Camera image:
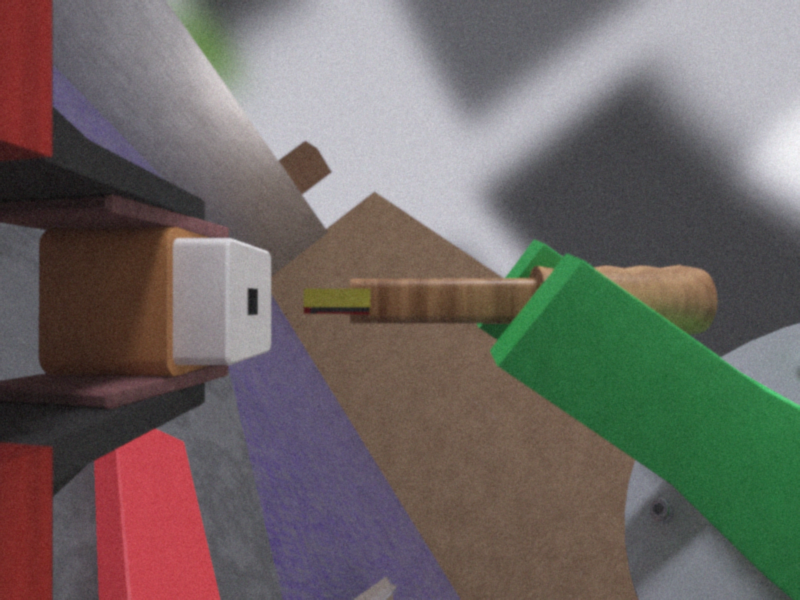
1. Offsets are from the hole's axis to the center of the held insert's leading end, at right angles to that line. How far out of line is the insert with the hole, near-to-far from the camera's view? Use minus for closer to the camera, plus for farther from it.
-3.1 mm
